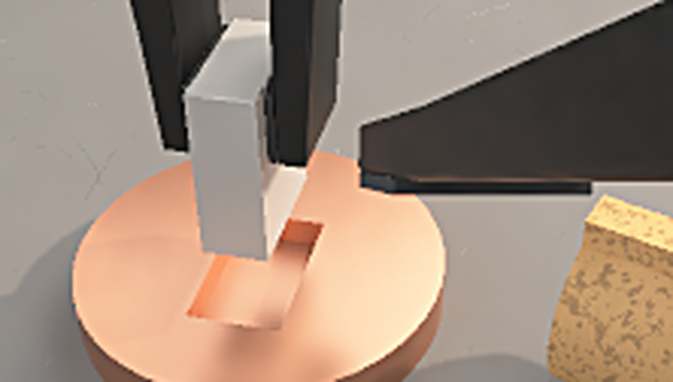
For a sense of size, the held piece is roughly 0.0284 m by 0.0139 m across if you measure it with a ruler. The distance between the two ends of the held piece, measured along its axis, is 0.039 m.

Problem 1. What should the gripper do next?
It's lined up and straight, so push it straight in.
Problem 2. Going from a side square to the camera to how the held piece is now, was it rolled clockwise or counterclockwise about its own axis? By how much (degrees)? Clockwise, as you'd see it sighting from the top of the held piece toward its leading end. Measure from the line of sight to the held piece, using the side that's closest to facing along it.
Clockwise, 21°
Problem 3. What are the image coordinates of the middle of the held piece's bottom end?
[256, 214]
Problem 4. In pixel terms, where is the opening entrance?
[258, 267]
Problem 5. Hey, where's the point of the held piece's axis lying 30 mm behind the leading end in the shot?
[246, 95]
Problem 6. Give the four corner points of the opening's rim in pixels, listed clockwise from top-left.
[239, 211], [324, 223], [279, 331], [185, 315]
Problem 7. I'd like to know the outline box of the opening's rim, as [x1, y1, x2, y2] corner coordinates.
[185, 211, 324, 331]
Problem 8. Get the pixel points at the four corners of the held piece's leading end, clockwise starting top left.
[247, 171], [304, 179], [266, 261], [204, 252]
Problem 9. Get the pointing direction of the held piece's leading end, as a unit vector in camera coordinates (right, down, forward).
[0.01, 0.81, 0.58]
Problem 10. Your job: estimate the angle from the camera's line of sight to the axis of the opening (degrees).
48°
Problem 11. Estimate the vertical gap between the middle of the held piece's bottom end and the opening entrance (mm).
14.3 mm
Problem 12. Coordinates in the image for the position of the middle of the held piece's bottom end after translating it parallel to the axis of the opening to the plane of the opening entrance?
[261, 265]
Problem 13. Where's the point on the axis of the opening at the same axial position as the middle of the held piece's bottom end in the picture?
[253, 216]
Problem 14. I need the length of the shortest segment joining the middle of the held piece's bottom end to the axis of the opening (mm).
1.0 mm
